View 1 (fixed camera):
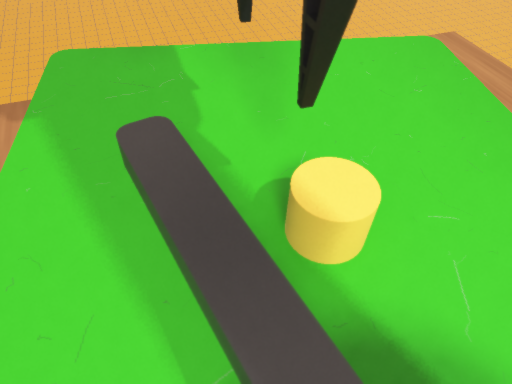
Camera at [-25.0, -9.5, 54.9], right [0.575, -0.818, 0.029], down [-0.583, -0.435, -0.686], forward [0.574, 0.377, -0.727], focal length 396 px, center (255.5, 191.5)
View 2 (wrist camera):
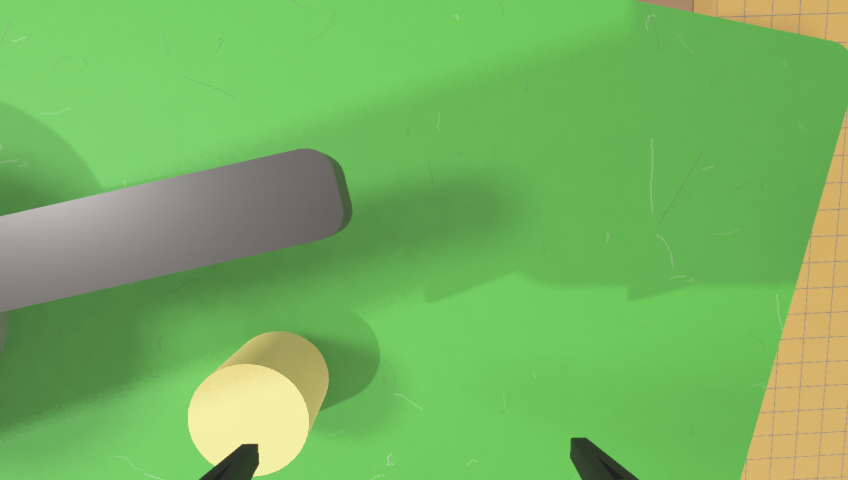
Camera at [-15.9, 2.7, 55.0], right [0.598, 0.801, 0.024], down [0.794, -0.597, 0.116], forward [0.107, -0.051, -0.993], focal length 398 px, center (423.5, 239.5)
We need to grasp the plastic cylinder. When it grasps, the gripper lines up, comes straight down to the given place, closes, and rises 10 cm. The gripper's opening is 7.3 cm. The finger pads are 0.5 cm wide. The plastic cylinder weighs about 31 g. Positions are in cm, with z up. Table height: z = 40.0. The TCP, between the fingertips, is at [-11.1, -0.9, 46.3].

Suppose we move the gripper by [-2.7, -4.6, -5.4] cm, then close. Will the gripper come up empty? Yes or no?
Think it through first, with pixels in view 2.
Open fingertips: [171, 375] and [371, 373]
Their height above the table: 0.9 cm
Way in: clear.
The fingers overlap it by 2.1 cm from their tips.
Width at the pads: 3.7 cm
Once gripped, the pads press on it about 5° from head-on.
Weight: about 31 g
Center of mass: [265, 397], 0.6 cm horizontally from the middle of where it's gripped
The pads can hold that.
Answer: No

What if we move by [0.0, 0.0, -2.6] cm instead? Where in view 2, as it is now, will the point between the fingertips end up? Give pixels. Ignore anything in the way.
[415, 395]
